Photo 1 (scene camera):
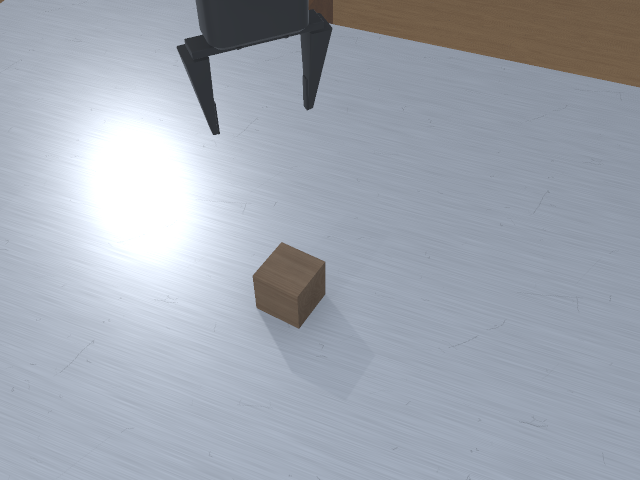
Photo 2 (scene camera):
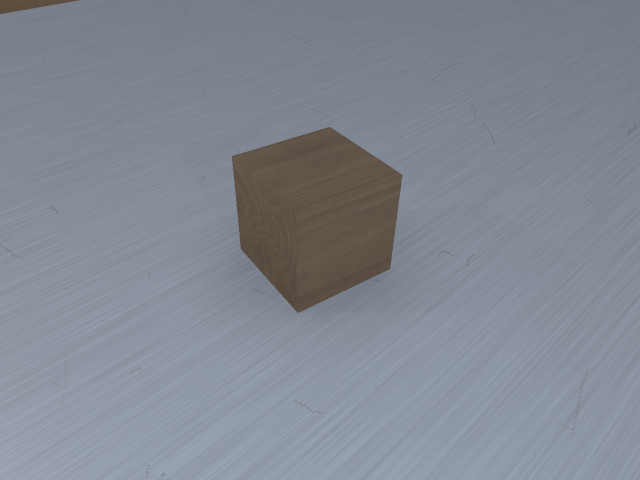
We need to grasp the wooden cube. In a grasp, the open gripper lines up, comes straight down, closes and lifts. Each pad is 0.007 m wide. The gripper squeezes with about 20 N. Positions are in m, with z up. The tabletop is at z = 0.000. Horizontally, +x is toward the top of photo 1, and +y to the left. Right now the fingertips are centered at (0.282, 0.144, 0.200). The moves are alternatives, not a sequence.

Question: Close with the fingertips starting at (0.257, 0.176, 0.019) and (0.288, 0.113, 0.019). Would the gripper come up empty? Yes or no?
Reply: Yes

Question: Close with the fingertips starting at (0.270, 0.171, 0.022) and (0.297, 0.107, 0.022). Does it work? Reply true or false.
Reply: false

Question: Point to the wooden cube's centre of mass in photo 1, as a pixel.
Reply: (290, 285)
